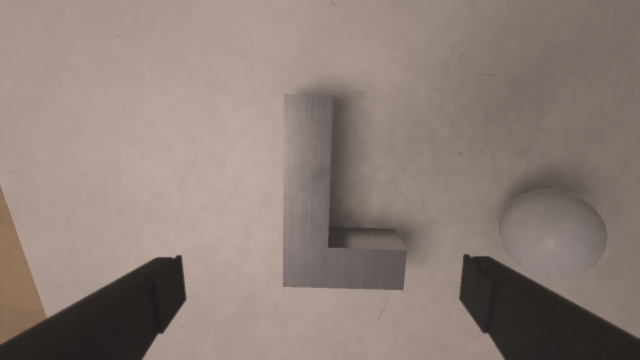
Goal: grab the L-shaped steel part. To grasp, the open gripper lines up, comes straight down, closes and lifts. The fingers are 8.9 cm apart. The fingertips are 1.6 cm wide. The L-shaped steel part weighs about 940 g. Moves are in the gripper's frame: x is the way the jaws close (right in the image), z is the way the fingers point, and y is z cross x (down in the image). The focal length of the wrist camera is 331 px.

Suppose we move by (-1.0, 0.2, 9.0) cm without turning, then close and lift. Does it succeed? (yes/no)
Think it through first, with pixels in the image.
Open fingertips: (230, 202) and (381, 202)
Their height above the table: 1.5 cm
Way in: clear.
The fingers overlap it by 1.7 cm from their tips.
Width at the pads: 2.5 cm
Once gripped, the pads press on it head-on.
Weight: about 940 g
Center of mass: (324, 209), 1.0 cm horizontally from the middle of where it's gripped
The pads can hold that.
Answer: yes
